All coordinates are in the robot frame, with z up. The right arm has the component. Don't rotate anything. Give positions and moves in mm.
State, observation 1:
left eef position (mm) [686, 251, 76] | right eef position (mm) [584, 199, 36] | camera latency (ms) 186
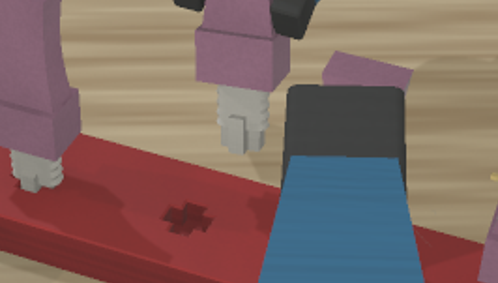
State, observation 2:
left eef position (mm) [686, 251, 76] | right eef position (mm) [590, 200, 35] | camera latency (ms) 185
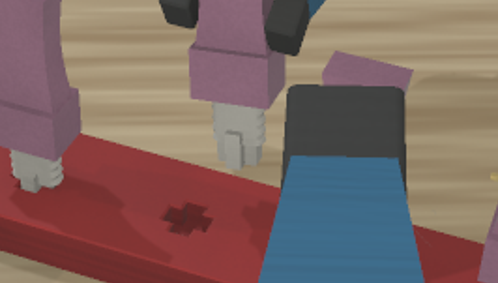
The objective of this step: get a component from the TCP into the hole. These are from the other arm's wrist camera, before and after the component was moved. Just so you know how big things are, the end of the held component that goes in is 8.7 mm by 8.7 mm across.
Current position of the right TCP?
[590, 200, 35]

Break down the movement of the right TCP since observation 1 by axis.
[6, 1, -1]
